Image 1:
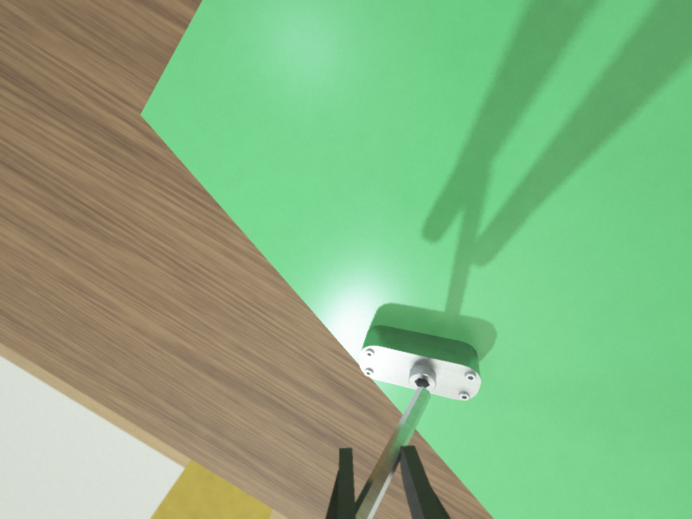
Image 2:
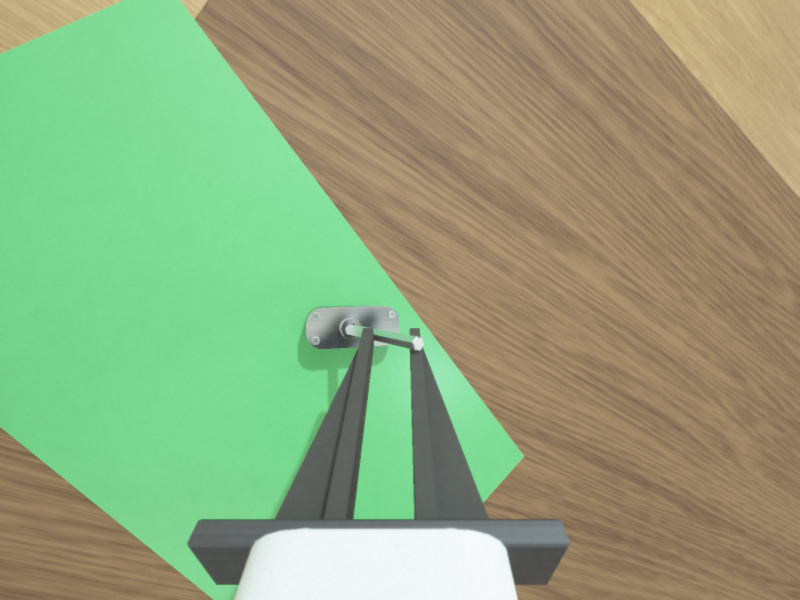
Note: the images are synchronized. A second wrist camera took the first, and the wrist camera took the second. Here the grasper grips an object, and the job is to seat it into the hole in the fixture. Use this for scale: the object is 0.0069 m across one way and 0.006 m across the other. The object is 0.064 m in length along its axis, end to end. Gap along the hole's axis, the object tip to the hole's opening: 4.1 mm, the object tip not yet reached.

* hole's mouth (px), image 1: [422, 383]
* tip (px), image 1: [424, 391]
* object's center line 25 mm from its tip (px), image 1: [400, 437]
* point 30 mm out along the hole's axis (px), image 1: [417, 448]
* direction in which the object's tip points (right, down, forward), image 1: [0.58, -0.41, 0.70]
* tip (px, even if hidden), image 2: [349, 329]
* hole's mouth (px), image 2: [351, 328]
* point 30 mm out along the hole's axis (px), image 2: [360, 335]
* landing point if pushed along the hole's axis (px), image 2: [348, 328]
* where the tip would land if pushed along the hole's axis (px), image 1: [425, 384]

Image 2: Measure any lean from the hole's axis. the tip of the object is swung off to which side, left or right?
left

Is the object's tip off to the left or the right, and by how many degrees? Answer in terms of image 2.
The left, 19°

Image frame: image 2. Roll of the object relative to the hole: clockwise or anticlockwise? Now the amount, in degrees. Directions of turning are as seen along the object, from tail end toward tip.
15 deg clockwise

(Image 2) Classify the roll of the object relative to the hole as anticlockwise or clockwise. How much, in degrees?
15 deg clockwise

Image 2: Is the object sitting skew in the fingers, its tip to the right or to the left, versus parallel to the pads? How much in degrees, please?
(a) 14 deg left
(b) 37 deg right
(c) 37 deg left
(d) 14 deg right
c

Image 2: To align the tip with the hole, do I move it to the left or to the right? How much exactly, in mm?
1 mm right
